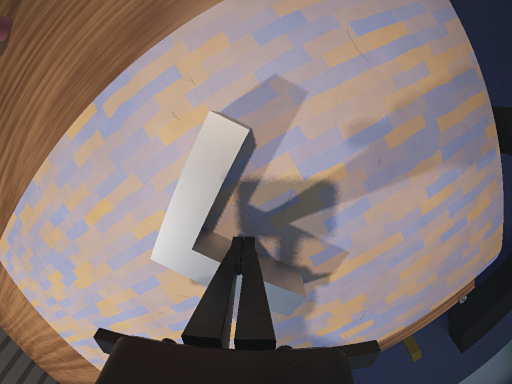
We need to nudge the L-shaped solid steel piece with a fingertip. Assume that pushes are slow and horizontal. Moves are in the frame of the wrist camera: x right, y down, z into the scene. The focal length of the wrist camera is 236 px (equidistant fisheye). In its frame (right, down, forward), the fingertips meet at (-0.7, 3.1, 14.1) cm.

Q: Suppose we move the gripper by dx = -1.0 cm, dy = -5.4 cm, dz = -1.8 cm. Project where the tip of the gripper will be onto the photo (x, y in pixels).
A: (224, 147)

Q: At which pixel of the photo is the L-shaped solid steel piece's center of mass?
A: (220, 233)

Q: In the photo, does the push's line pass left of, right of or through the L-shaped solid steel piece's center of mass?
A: Right of it

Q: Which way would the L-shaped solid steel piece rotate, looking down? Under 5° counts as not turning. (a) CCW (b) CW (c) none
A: a
